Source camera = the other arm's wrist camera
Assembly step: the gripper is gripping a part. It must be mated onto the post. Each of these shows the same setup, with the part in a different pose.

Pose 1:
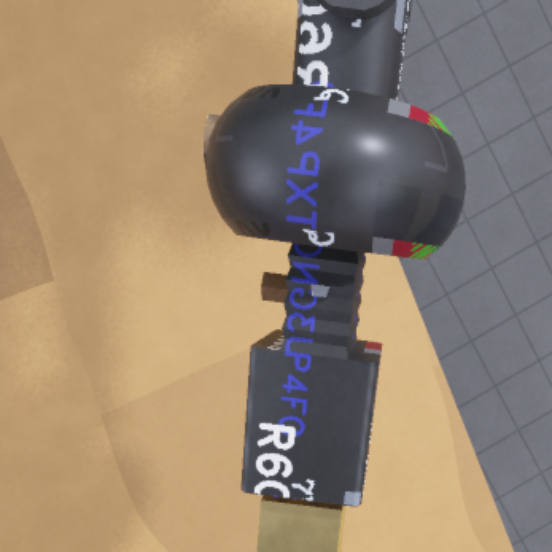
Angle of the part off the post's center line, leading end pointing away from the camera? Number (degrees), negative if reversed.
0
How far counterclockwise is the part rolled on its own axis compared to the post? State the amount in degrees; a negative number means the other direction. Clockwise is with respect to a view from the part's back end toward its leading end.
0
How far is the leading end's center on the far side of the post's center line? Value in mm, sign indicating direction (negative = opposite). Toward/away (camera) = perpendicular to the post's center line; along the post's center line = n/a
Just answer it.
0.0
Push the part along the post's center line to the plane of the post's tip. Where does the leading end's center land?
(308, 486)

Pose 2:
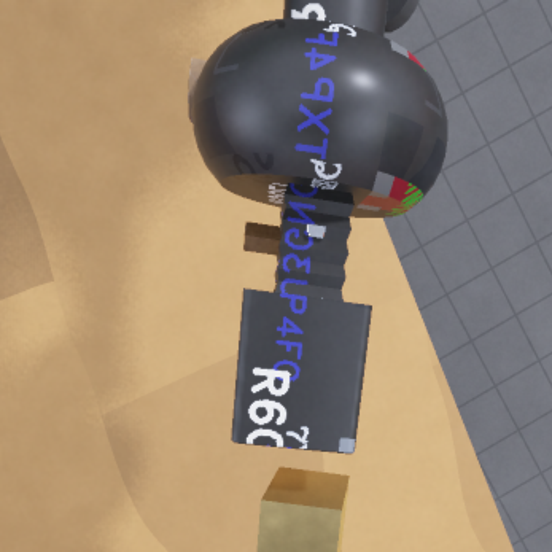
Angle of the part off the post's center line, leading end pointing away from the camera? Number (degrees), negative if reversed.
-5
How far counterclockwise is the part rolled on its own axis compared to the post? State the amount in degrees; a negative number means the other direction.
10
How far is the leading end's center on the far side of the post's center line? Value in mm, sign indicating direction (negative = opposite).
0.6
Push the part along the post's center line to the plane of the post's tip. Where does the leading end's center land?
(286, 483)

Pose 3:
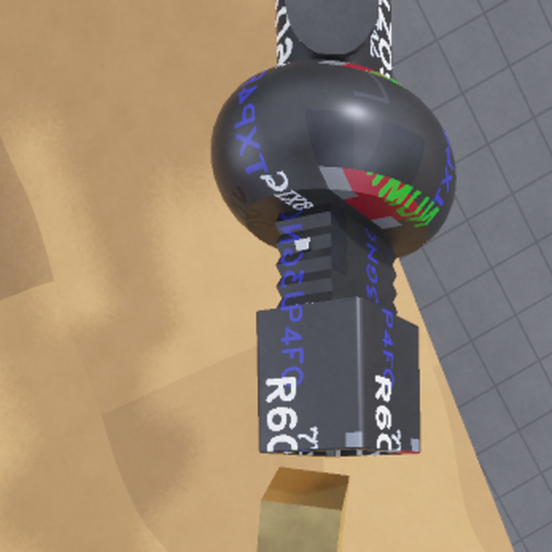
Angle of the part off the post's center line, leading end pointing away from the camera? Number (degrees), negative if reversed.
-19
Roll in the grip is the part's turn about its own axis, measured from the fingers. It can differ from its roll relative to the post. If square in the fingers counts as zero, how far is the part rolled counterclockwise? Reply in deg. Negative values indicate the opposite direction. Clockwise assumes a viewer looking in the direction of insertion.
-22
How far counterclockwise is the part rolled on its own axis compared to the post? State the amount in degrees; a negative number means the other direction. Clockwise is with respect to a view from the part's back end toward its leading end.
-25
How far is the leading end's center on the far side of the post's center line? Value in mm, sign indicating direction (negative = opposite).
-0.4
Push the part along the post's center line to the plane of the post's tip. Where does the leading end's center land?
(340, 491)

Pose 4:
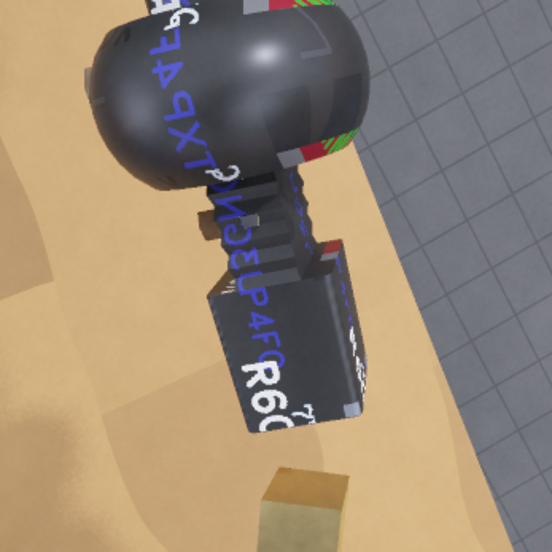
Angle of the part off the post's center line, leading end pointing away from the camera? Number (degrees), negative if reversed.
11
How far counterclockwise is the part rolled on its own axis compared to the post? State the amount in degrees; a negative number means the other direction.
0
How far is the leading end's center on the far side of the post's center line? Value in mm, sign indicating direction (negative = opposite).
7.0
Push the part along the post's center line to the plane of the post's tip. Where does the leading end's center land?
(304, 474)

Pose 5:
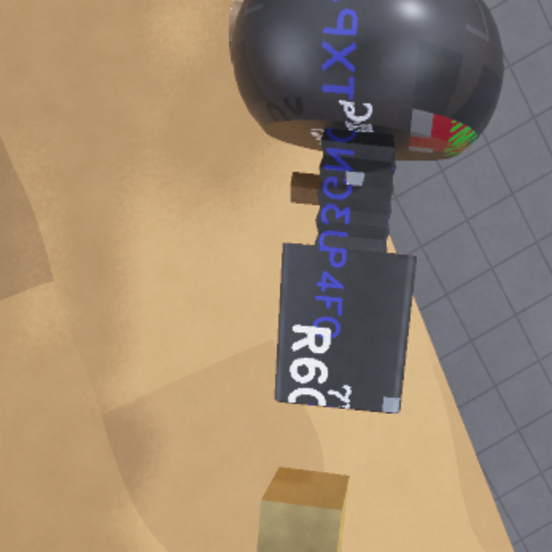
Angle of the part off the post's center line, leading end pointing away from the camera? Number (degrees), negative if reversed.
0
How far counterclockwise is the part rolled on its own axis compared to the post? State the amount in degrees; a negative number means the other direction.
0
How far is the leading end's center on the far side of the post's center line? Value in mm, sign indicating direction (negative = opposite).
-0.4
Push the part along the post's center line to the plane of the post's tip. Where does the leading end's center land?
(332, 490)

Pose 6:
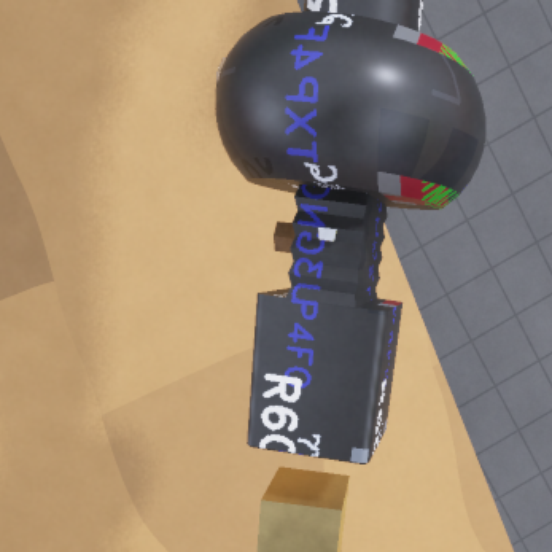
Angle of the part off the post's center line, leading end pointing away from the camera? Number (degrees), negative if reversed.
0
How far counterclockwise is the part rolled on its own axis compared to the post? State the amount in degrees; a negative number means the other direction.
-6
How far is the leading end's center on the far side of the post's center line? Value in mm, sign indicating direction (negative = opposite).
-1.7
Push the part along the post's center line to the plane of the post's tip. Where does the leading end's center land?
(316, 490)
